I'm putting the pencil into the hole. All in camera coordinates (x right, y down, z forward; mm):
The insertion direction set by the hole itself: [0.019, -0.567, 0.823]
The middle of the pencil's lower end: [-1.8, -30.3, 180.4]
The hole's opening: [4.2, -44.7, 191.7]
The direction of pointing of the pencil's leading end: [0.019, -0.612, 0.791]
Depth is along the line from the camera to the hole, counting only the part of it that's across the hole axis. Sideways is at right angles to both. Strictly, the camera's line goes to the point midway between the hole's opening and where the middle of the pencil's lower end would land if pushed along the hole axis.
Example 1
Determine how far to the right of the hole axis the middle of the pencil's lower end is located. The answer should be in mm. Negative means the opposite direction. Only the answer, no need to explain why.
-5.5
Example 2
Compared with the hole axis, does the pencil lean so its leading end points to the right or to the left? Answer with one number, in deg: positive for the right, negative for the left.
0
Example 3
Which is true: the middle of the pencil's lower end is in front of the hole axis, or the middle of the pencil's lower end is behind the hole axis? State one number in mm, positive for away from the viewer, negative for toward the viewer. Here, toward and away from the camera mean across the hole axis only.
5.6
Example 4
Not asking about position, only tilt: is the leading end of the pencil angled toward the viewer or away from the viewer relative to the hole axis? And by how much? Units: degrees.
toward, 3°
